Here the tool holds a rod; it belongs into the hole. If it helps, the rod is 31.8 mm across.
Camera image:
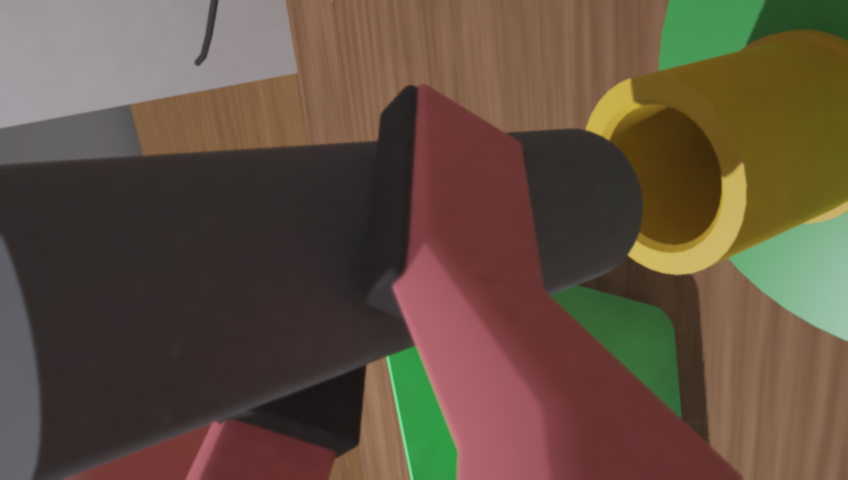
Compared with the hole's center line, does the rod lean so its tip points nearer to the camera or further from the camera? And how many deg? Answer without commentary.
Further, 19°

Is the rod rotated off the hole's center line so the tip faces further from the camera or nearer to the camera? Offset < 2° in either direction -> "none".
Further

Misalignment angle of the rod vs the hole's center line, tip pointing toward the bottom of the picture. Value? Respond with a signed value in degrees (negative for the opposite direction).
4

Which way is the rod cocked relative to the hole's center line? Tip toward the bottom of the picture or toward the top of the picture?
Down
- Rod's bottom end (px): (571, 205)
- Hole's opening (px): (654, 177)
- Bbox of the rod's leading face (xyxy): [508, 128, 642, 279]
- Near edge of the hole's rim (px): (712, 157)
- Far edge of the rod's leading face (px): (511, 224)
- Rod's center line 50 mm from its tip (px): (409, 240)
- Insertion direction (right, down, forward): [0.83, -0.28, 0.48]
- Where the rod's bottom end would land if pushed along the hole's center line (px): (654, 176)
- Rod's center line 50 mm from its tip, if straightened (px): (361, 278)
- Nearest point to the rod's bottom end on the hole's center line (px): (572, 206)
